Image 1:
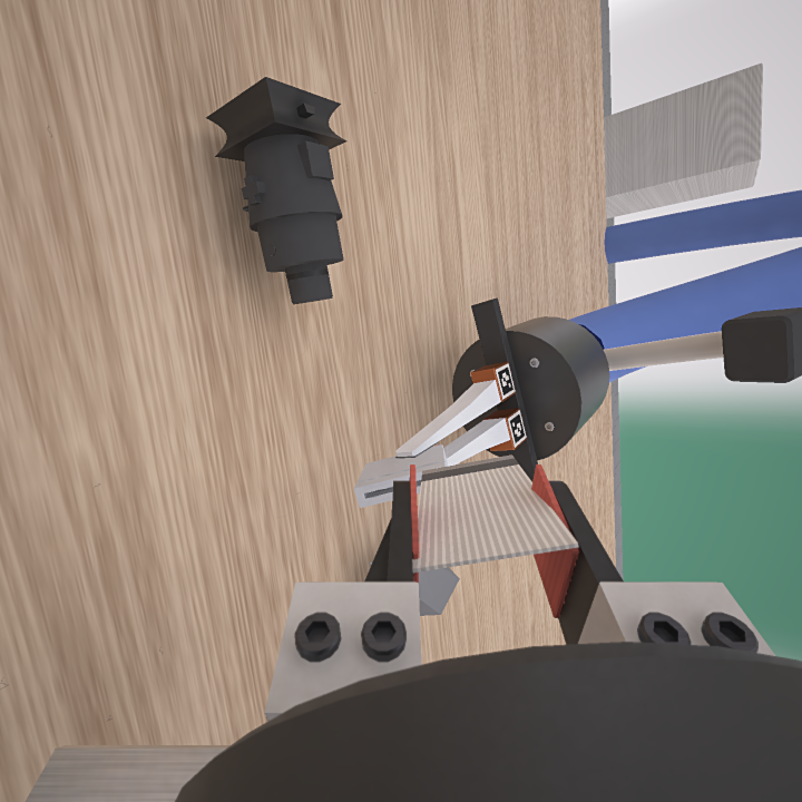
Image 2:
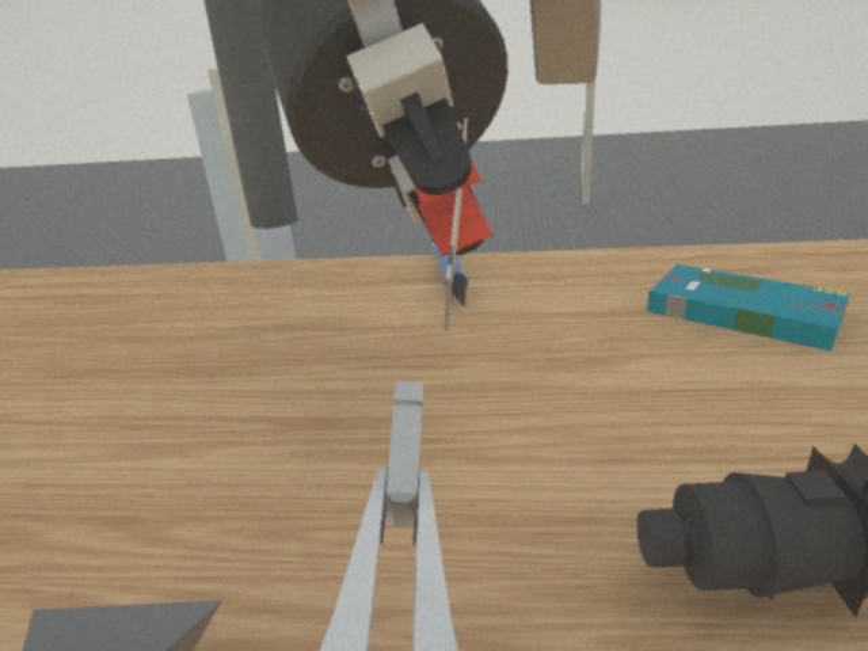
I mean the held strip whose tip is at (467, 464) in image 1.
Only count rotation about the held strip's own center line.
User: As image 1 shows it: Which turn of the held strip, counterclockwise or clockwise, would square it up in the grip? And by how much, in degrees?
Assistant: Clockwise, 12 degrees
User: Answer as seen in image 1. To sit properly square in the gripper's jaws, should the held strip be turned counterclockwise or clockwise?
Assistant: Clockwise
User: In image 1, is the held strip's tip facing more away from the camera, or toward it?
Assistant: Away
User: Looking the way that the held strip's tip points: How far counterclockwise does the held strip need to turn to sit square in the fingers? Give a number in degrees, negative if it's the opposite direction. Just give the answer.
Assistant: -12
